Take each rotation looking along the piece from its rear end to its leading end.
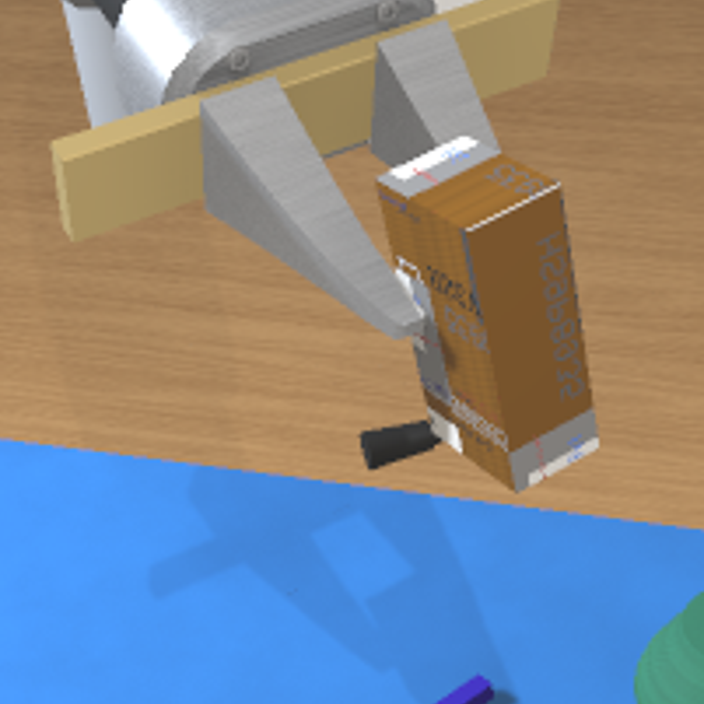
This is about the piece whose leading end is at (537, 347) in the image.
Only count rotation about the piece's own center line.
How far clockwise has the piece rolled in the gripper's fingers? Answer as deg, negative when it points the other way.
5
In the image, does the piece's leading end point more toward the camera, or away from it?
toward
